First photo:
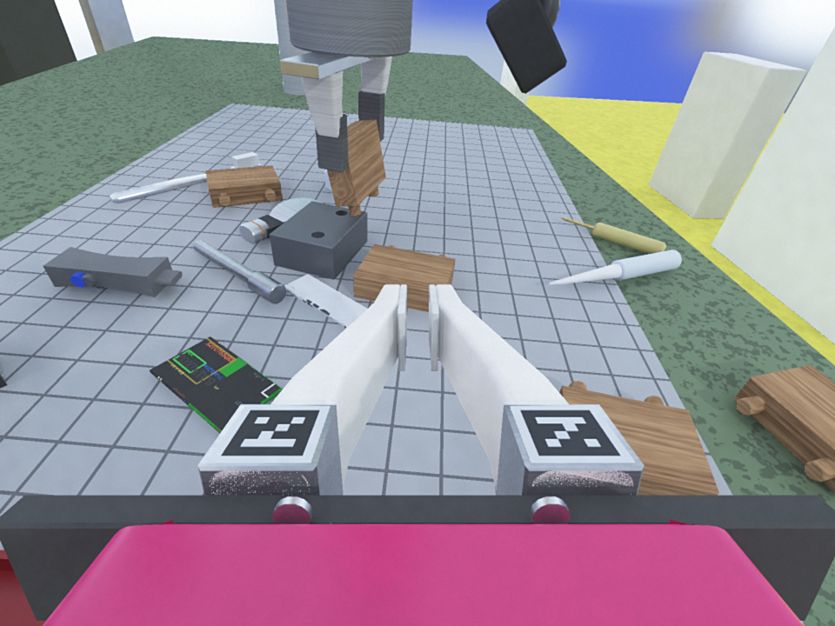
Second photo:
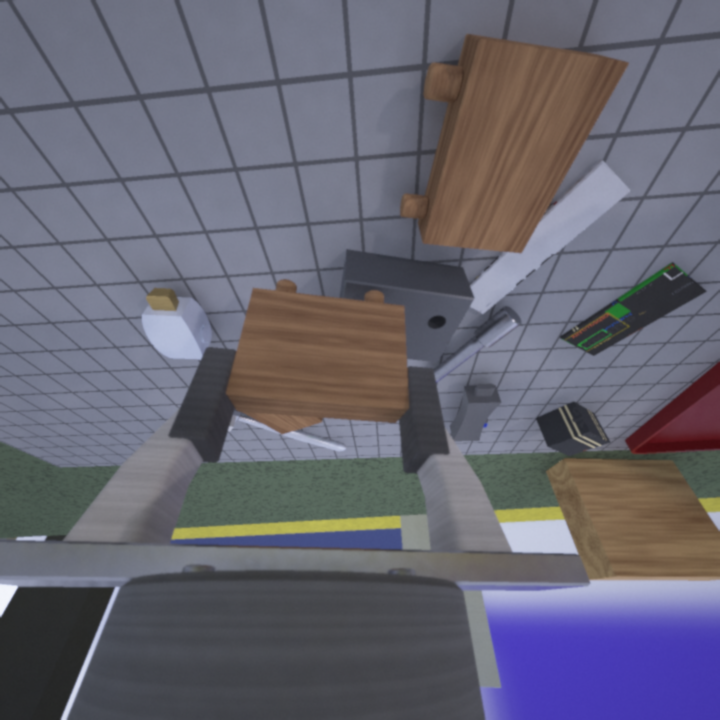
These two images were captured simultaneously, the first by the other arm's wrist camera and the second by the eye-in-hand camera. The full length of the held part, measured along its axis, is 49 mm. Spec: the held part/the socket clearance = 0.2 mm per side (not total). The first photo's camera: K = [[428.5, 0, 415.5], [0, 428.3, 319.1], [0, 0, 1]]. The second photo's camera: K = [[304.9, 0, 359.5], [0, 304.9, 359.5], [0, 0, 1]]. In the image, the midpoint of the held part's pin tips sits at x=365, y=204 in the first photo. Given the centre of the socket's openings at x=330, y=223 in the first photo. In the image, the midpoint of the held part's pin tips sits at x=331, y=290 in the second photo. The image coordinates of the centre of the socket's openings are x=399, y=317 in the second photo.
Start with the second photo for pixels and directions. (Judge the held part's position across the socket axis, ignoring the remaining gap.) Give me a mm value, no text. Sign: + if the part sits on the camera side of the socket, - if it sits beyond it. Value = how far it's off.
17.8
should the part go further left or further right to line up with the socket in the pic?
further right
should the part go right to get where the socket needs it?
yes
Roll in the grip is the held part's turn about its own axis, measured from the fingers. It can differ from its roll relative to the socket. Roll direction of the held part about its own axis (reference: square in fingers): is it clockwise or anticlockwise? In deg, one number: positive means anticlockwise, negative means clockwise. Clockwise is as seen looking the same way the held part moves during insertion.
0.0
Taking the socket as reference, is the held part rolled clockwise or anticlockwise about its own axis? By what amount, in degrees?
anticlockwise, 1.1 degrees
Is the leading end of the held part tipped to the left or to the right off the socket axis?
right
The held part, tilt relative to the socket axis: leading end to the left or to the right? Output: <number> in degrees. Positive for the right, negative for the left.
2.2
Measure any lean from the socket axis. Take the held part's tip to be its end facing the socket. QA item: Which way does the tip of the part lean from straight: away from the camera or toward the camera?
The tip leans 11.5° toward the camera.
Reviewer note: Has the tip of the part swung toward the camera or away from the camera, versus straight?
The tip has swung 11.5° toward the camera.
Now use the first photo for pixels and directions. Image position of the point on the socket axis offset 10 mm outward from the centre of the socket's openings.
x=329, y=209
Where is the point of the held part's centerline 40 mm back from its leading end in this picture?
x=353, y=144
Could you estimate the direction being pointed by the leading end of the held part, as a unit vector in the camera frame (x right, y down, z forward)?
[0.13, 0.81, 0.58]
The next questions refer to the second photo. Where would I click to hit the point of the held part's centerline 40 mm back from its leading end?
x=322, y=384
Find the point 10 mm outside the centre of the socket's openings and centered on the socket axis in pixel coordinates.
x=401, y=333
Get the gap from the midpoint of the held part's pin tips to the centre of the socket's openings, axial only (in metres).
0.0028 m
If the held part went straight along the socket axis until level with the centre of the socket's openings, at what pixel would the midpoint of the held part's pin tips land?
x=331, y=286
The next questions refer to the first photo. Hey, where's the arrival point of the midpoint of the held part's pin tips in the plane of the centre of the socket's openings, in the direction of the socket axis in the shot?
x=365, y=208
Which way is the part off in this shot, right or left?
It's off to the right.
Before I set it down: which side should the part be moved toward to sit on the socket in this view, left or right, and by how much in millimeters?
Left, 23.8 millimeters
